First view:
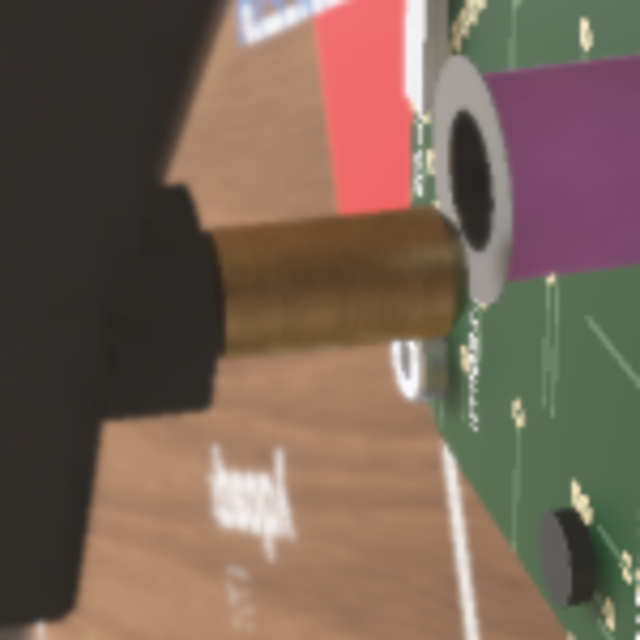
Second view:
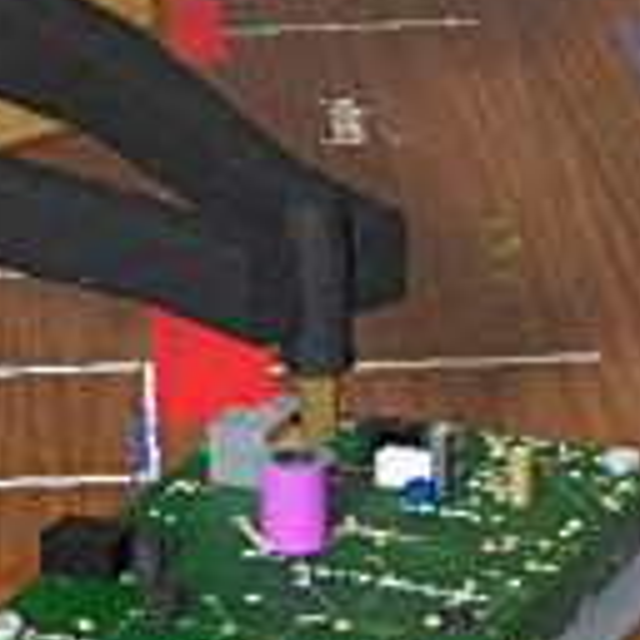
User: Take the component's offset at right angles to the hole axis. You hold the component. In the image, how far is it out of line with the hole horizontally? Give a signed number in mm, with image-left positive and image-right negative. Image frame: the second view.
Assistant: -3.5 mm
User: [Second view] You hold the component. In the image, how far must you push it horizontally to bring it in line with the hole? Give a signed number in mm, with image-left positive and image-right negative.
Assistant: +3.5 mm
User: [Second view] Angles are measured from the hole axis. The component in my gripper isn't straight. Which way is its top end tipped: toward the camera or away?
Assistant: Toward the camera.
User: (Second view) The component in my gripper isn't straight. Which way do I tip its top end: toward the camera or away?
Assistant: Away from the camera.
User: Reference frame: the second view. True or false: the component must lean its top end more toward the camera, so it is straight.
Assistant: False
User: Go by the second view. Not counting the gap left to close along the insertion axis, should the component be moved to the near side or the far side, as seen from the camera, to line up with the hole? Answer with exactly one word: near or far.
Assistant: near
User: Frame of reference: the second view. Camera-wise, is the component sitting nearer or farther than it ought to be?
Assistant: farther
